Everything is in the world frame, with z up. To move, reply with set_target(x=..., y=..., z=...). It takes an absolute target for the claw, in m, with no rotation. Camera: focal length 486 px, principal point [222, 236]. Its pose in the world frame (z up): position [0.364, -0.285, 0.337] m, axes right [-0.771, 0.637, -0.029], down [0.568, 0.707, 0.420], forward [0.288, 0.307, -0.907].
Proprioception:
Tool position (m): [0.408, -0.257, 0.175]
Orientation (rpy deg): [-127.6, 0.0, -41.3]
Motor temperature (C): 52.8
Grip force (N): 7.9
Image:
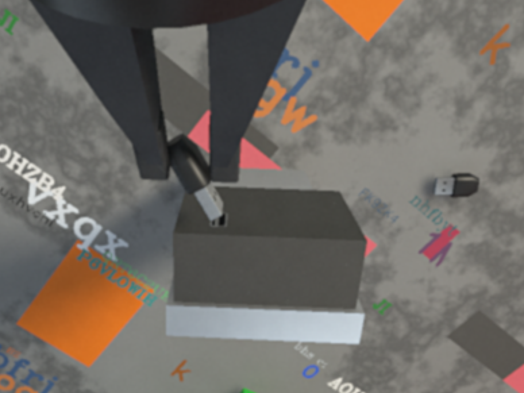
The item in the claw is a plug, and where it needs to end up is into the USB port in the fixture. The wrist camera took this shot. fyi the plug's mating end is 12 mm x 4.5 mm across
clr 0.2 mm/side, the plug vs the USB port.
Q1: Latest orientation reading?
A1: [-127.6, 0.0, -41.3]
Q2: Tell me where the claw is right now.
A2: [0.408, -0.257, 0.175]
